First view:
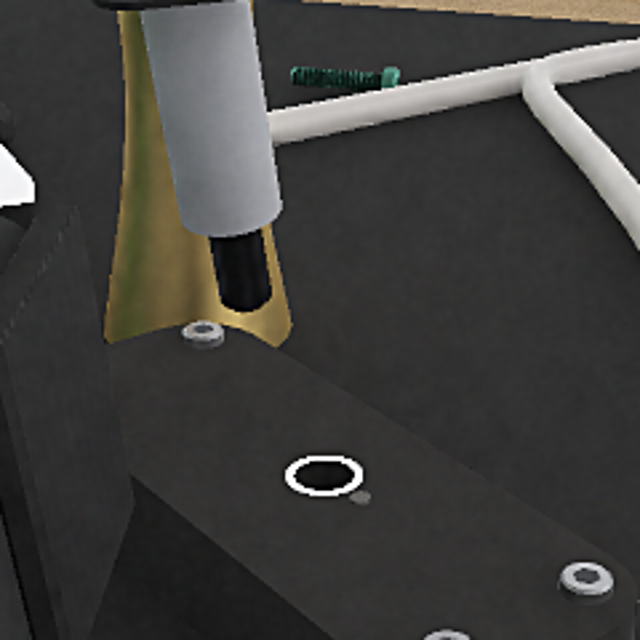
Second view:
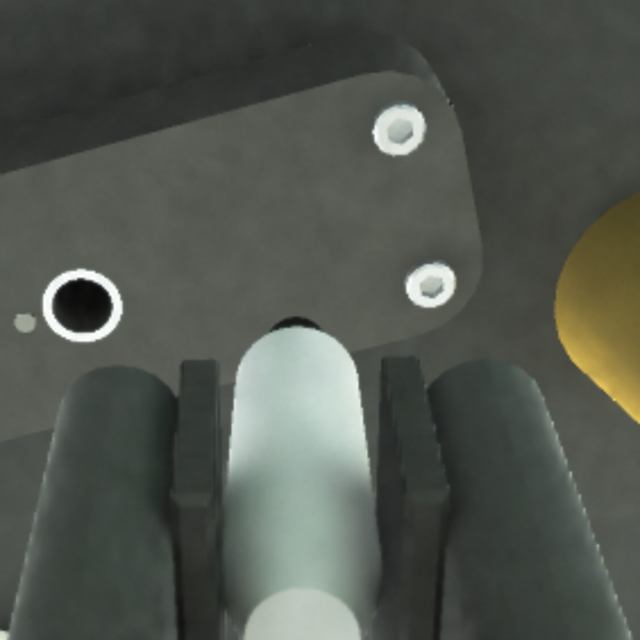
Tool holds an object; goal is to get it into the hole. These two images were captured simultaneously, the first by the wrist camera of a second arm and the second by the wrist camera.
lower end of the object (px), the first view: (247, 302)
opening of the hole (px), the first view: (324, 475)
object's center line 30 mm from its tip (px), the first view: (200, 35)
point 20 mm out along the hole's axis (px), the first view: (324, 288)
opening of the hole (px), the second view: (82, 306)
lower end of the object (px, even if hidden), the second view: (295, 343)
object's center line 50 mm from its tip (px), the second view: (301, 616)
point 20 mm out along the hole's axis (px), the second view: (73, 411)
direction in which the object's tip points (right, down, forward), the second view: [0.05, -0.40, 0.91]
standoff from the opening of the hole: 10.4 mm
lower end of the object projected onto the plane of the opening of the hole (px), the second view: (286, 292)
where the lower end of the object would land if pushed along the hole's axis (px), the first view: (249, 390)

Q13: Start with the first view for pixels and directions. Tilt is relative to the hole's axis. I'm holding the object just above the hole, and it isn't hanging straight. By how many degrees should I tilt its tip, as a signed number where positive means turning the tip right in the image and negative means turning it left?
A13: -7°

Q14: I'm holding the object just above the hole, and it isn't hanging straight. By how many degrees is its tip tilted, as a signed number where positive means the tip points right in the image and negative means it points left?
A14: 7°

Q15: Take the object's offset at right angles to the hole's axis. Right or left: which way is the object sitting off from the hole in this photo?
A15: left

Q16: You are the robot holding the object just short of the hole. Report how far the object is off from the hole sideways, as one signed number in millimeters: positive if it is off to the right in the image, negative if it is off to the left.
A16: -7.5 mm

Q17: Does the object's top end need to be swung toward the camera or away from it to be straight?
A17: The top end needs to be swung away from the camera.

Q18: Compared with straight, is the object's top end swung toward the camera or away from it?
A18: The top end is swung toward the camera.

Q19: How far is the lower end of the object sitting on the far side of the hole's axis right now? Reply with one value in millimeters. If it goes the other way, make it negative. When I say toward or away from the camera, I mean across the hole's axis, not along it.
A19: 18.2

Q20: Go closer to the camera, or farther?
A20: Closer.

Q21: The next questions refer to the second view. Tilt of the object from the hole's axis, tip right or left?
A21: right
